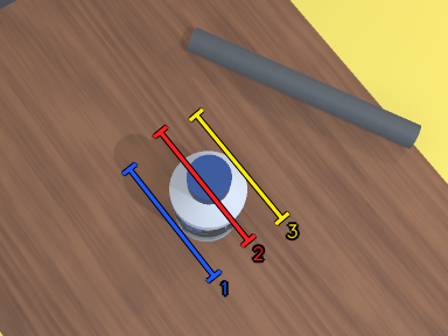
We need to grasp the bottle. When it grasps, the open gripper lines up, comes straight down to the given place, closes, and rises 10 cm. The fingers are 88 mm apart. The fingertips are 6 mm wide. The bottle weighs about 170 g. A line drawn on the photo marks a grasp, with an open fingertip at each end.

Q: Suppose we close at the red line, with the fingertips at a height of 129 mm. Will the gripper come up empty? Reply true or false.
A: false
